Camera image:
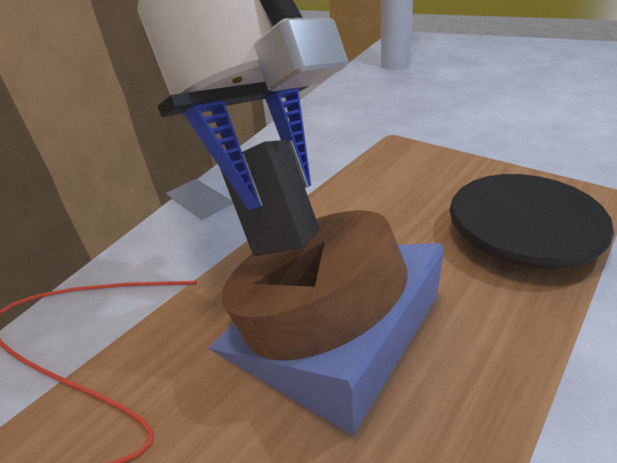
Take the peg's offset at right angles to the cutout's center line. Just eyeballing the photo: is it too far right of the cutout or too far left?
It's too far right.

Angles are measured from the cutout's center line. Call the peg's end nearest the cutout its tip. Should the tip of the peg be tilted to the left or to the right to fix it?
The tip should be tilted to the right.

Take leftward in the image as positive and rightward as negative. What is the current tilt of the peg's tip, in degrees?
7°

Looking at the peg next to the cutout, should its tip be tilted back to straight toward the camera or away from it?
Its tip should be tilted back away from the camera.

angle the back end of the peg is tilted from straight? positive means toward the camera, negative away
-13°

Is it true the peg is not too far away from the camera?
No

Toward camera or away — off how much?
3.4 mm away from the camera.

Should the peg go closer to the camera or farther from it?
Closer
